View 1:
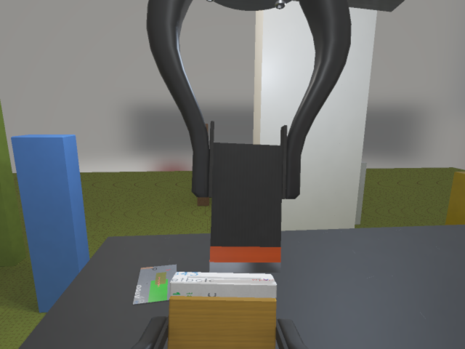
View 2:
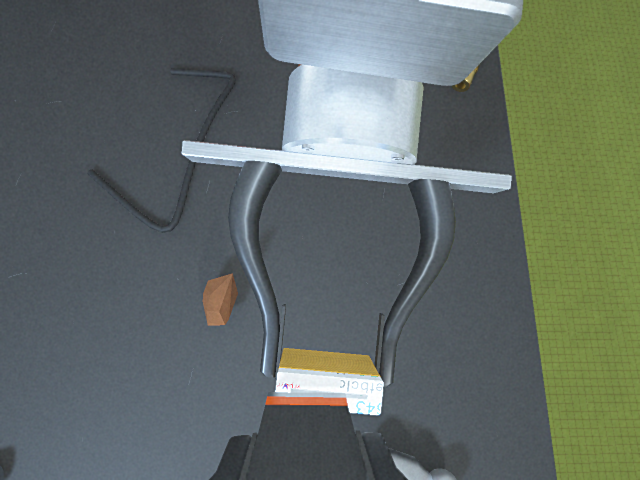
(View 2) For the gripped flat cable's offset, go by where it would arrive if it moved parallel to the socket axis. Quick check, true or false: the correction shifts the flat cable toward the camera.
False
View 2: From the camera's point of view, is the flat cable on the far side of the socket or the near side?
The near side
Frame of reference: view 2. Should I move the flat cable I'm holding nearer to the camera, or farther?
I should move it farther.
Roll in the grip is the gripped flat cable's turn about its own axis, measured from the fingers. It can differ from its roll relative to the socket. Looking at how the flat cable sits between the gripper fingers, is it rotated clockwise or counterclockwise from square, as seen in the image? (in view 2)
Clockwise
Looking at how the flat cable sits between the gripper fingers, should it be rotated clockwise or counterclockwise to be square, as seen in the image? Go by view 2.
Counterclockwise
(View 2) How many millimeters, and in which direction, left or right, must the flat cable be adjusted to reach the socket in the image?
8 mm, right
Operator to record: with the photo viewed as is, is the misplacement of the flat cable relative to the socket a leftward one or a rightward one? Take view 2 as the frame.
Leftward
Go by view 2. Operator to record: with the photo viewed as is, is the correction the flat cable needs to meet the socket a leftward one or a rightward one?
Rightward
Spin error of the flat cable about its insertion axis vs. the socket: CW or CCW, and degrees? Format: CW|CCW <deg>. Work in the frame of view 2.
CCW 4
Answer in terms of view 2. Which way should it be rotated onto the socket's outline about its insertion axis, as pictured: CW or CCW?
CW
